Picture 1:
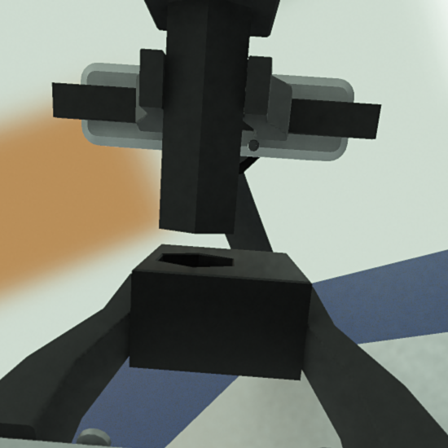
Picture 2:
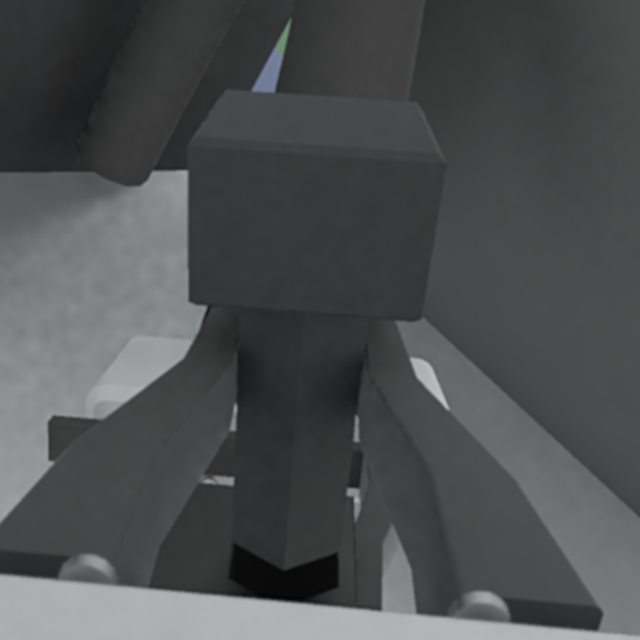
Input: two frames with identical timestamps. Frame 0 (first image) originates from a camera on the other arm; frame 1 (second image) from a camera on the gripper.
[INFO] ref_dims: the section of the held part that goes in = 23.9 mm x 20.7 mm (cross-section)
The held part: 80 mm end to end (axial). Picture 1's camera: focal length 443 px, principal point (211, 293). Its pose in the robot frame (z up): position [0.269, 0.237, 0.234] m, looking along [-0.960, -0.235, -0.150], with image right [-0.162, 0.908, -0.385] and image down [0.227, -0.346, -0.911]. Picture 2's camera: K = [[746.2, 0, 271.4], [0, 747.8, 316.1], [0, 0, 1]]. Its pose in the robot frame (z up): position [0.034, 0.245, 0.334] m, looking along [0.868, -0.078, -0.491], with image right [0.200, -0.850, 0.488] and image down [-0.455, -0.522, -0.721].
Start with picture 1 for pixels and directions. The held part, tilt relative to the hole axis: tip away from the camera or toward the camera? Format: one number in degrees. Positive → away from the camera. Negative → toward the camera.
0
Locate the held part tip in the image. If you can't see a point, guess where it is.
(197, 229)
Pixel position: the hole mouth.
(196, 259)
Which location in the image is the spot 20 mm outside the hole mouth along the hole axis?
(200, 189)
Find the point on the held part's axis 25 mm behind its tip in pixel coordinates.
(203, 137)
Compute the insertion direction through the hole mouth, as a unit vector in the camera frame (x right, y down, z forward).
[-0.07, 0.97, 0.24]
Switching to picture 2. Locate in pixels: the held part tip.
(287, 523)
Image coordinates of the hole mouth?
(284, 557)
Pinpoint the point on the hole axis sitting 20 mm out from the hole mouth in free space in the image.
(290, 480)
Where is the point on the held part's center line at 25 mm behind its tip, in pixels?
(295, 420)
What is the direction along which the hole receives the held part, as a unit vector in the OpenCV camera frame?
[-0.05, 0.88, 0.47]
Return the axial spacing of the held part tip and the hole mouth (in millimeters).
9 mm
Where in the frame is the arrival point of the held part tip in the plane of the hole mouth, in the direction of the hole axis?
(284, 556)
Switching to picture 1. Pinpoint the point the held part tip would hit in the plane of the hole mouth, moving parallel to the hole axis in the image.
(195, 259)
